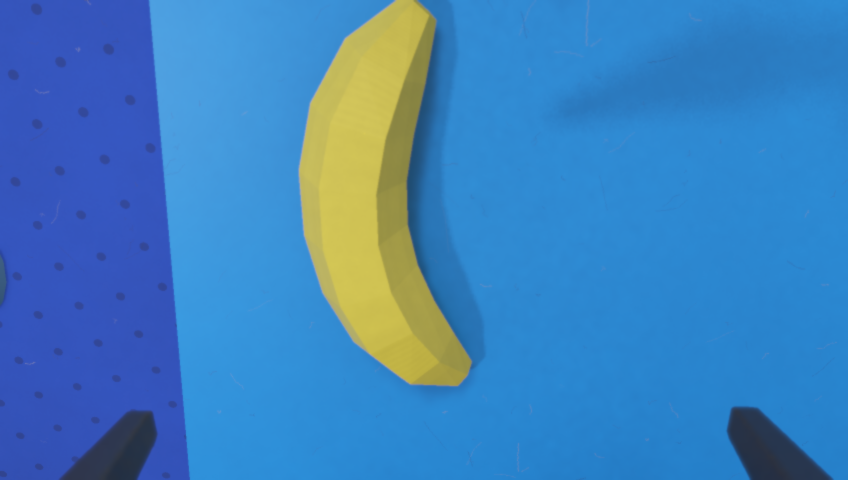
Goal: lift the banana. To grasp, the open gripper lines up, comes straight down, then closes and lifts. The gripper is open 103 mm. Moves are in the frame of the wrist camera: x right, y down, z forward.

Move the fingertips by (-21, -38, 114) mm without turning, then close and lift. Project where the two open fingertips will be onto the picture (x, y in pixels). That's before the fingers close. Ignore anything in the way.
(220, 225) and (521, 221)

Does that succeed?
Yes
